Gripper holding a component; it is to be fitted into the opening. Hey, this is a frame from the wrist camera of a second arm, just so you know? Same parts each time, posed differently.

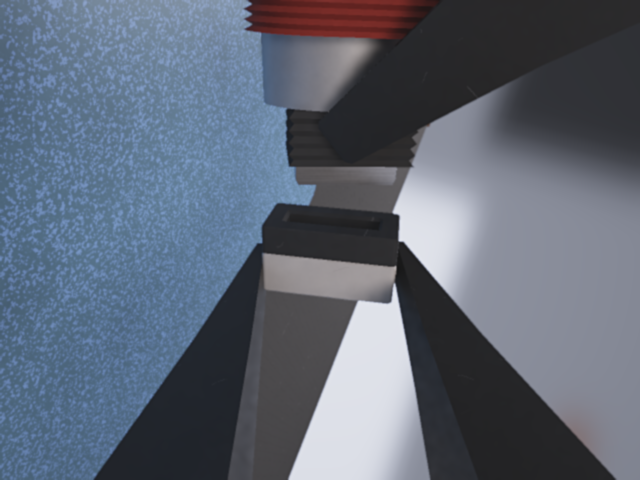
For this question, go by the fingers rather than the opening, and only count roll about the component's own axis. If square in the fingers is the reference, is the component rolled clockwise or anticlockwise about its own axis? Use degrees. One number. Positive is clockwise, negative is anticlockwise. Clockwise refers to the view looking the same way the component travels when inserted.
-15.3

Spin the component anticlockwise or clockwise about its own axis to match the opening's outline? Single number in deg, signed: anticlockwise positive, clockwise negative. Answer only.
-15.3

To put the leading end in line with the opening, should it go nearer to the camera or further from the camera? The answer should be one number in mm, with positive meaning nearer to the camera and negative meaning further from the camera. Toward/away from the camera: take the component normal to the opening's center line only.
-4.1

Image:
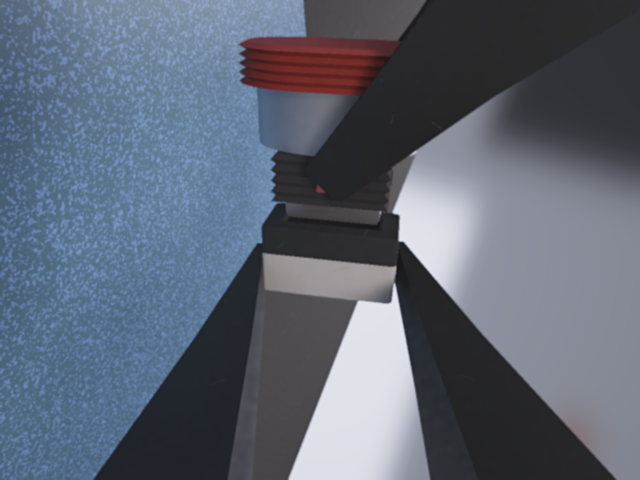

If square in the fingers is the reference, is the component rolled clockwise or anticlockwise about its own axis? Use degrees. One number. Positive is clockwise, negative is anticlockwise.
0.0

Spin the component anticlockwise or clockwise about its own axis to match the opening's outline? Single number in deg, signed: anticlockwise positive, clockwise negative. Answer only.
0.0

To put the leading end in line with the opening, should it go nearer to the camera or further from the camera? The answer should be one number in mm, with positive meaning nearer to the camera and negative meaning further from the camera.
0.0

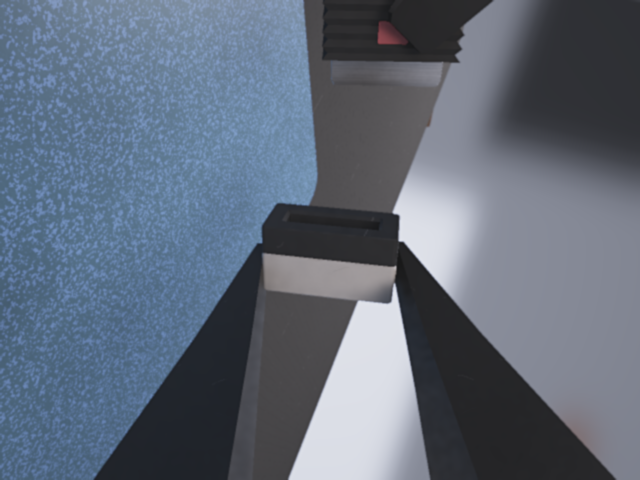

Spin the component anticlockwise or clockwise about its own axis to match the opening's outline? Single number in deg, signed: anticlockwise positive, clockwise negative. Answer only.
-8.0

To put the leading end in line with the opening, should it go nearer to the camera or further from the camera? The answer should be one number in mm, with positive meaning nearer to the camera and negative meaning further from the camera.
-0.7

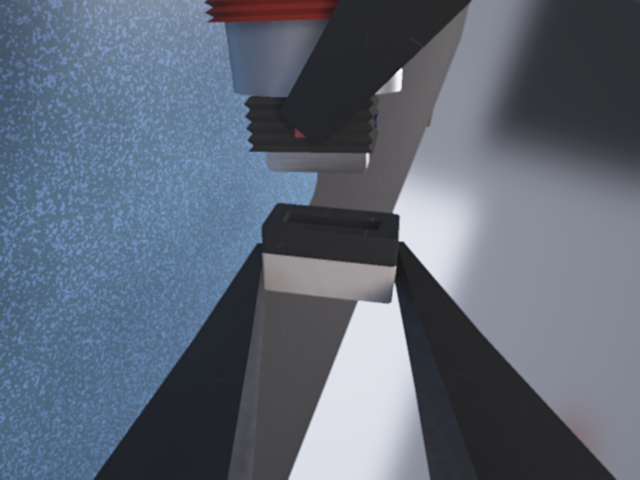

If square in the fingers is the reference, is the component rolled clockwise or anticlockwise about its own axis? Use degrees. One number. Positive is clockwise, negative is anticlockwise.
0.0

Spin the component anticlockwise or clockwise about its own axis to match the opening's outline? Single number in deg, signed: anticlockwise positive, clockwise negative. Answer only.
0.0

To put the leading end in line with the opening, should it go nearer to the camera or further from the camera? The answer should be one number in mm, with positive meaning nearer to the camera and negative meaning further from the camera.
-3.1
